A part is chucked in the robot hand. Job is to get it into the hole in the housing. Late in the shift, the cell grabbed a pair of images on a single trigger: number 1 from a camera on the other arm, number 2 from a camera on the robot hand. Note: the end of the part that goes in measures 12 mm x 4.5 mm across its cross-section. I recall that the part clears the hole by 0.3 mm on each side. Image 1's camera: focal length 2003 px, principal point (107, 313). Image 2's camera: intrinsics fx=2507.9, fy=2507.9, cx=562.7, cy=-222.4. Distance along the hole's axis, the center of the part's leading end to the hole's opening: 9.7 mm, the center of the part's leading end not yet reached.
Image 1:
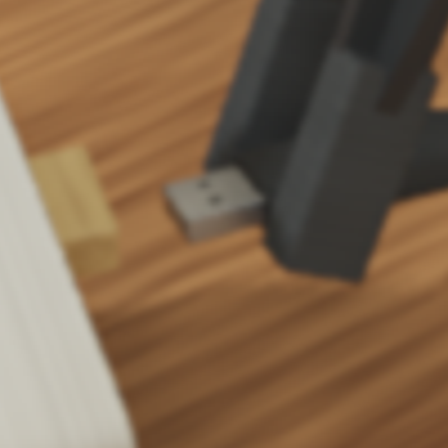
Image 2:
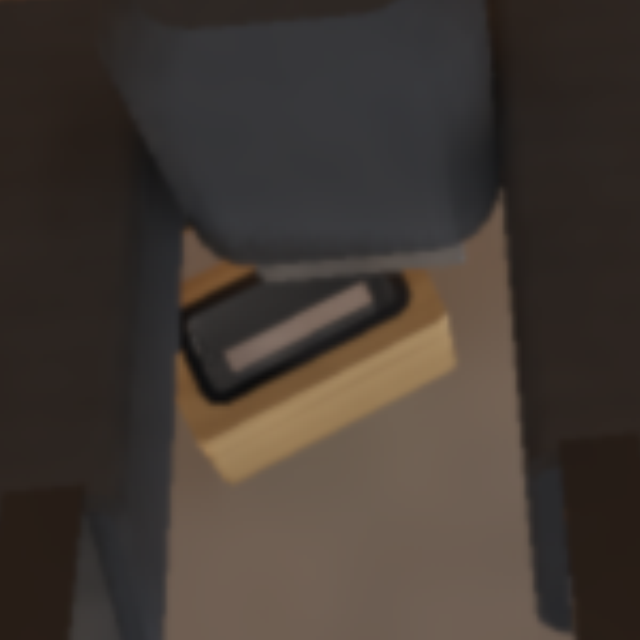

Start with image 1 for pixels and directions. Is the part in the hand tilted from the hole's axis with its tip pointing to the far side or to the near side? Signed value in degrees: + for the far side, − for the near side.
0

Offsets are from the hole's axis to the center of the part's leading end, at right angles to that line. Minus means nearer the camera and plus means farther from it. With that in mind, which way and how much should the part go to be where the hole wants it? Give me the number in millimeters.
+4 mm

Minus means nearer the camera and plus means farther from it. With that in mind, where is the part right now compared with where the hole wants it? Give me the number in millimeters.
-4 mm

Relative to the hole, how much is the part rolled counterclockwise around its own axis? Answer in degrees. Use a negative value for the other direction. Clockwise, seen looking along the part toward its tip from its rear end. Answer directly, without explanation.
-23

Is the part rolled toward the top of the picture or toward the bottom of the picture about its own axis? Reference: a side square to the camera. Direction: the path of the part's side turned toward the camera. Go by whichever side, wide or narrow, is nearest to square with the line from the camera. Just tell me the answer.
Down

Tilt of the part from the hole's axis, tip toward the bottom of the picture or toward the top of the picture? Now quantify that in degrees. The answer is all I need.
0°

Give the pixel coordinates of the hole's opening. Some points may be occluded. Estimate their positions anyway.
(100, 206)

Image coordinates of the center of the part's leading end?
(174, 215)

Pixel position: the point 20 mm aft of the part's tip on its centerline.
(301, 182)

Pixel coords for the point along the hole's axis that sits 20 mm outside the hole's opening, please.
(227, 174)

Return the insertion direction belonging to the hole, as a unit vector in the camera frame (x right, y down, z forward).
[-0.95, 0.25, -0.17]

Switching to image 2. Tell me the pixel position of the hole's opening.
(291, 311)

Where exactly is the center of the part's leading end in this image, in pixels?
(361, 237)

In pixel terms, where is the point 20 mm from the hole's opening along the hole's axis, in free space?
(253, 225)

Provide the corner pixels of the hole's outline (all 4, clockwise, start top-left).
(183, 322), (364, 230), (398, 299), (216, 394)

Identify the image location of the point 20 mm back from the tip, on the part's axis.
(331, 138)

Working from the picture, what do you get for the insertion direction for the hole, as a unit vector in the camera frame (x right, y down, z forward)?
[0.01, 0.43, 0.90]

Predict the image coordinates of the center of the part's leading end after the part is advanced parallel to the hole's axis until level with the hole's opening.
(373, 277)

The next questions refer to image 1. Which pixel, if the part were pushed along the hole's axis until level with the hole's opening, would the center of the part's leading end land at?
(111, 231)
